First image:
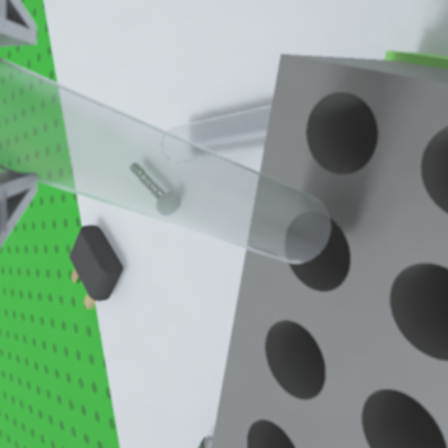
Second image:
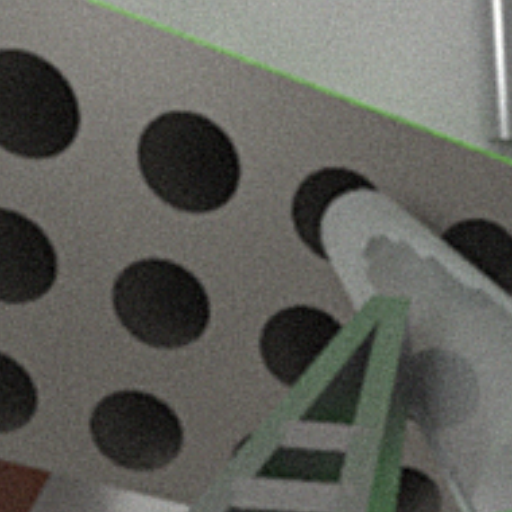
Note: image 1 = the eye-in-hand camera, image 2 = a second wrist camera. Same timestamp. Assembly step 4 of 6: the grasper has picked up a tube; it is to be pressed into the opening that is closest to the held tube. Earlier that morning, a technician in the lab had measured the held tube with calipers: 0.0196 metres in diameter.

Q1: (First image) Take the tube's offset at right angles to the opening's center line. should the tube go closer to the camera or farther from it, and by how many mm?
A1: farther from the camera, 4.7 mm
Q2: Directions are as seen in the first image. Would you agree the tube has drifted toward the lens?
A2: Yes
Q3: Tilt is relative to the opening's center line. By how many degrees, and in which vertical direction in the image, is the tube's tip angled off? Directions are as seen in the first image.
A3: 16.5° down
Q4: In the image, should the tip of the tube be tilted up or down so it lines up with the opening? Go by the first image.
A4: up
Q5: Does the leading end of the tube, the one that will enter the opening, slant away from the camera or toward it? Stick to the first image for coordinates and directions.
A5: away
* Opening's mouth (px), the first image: (315, 251)
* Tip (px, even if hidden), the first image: (299, 228)
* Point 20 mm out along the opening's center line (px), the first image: (265, 259)
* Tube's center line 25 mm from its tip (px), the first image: (242, 206)
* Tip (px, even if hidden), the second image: (365, 233)
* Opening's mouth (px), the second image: (339, 216)
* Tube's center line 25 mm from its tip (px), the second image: (385, 258)
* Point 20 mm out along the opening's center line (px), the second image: (320, 220)
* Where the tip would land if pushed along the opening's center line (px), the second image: (372, 230)
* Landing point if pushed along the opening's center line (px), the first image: (323, 225)
